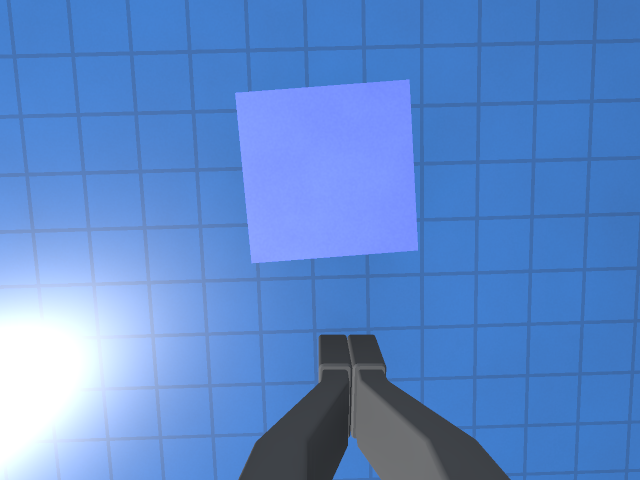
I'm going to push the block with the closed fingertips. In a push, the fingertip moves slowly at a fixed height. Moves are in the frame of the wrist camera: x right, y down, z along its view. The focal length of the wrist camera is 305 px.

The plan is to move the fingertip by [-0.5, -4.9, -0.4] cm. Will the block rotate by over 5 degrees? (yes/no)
no
